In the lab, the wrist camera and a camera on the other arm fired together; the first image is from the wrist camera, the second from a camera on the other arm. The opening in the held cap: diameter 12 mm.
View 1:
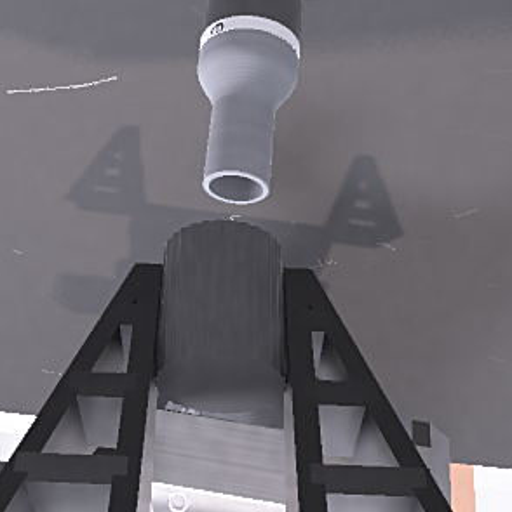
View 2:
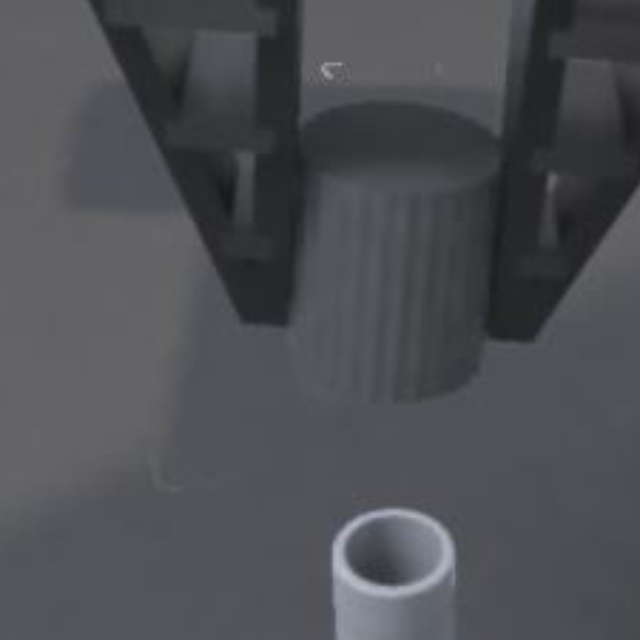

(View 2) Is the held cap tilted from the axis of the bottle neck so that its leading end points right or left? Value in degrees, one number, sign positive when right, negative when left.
-4.7

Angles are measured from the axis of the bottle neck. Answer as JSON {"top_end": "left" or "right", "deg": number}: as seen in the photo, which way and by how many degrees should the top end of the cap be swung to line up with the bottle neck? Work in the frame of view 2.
{"top_end": "left", "deg": 4.7}
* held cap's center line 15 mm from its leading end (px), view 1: (221, 353)
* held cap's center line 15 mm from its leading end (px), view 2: (397, 193)
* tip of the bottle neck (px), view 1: (235, 188)
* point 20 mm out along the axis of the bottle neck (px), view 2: (390, 378)
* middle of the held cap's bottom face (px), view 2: (385, 349)
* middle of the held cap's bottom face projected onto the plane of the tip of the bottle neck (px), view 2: (388, 479)
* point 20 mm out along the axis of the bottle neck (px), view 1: (223, 308)
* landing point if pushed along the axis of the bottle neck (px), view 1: (233, 160)

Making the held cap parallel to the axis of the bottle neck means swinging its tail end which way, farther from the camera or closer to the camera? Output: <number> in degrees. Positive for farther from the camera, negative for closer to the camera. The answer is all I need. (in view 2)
-8.5

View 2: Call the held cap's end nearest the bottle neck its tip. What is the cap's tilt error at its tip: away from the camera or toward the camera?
The tip is off by 8.5° toward the camera.

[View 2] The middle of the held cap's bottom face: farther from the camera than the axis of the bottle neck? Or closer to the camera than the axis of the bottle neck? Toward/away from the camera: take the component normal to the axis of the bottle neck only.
farther

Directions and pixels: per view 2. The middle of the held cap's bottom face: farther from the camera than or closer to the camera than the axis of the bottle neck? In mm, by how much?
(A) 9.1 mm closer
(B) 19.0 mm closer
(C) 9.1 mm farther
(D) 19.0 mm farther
C
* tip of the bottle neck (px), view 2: (393, 550)
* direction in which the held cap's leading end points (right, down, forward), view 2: [-0.09, 0.81, 0.58]
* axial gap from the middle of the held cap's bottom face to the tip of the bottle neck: 15.4 mm
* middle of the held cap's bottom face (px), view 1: (223, 253)

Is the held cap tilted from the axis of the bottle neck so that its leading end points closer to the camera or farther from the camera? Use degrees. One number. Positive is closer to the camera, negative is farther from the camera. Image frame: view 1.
-8.7
